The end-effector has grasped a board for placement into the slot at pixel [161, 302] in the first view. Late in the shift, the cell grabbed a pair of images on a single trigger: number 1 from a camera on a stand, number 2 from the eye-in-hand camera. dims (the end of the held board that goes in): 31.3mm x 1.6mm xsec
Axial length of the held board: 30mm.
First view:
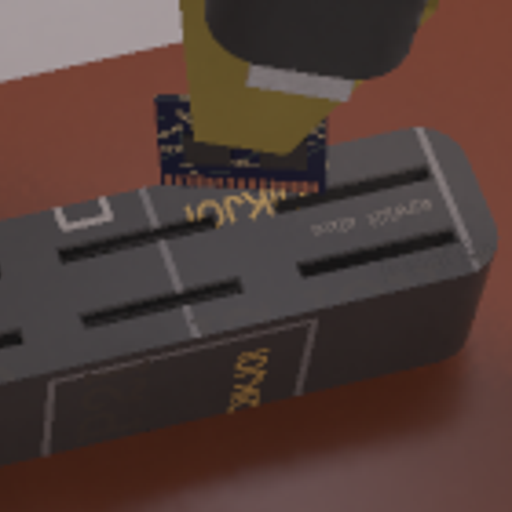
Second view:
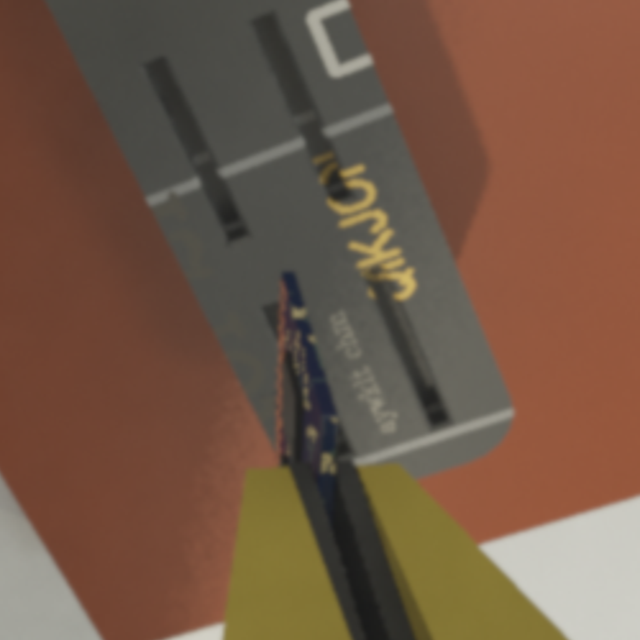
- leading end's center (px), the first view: (243,186)
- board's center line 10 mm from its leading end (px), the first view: (242,158)
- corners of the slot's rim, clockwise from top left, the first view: (81,314), (237,278), (242,290), (85,327)
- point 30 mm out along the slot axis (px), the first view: (174,221)
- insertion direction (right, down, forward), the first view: [0.00, 0.45, 0.89]
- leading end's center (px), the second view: (284,383)
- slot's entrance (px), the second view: (197,155)
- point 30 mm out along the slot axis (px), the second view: (229,276)
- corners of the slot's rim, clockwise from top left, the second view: (143,67), (163,59), (249,237), (230,244)
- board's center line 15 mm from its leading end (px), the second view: (302,457)
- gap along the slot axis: 35.3 mm
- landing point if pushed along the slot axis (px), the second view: (238,226)
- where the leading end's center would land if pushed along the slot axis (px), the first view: (226,283)
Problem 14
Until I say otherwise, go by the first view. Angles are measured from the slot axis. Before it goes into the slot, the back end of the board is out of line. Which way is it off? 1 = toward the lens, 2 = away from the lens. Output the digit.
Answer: 1
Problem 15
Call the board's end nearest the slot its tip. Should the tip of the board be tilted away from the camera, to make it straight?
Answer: No
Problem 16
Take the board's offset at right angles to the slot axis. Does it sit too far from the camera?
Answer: Yes.
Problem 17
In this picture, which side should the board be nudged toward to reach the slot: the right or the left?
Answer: It should be nudged toward the left.
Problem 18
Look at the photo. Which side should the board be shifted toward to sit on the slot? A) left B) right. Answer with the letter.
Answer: A
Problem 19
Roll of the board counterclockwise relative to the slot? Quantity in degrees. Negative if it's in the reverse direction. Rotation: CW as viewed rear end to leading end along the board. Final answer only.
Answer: -23
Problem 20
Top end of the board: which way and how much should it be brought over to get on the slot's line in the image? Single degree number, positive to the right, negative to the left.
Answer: 7°
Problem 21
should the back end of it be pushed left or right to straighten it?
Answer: right
